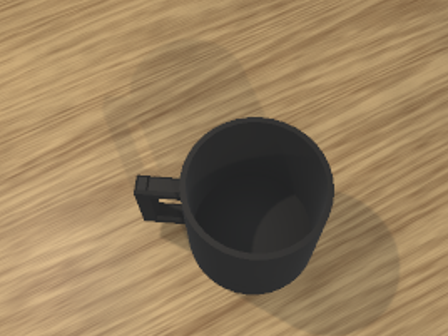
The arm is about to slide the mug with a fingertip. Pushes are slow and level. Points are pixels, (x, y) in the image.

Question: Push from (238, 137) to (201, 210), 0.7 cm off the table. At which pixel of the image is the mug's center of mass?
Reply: (244, 213)

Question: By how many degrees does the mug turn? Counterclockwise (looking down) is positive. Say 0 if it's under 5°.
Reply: 32
